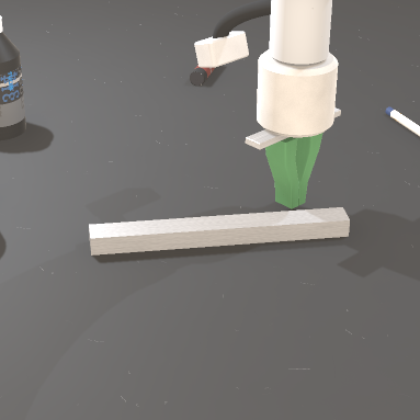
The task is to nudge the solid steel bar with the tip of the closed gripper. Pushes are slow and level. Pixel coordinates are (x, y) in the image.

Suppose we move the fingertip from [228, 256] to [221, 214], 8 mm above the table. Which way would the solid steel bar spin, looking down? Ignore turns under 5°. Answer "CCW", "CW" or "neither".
CCW
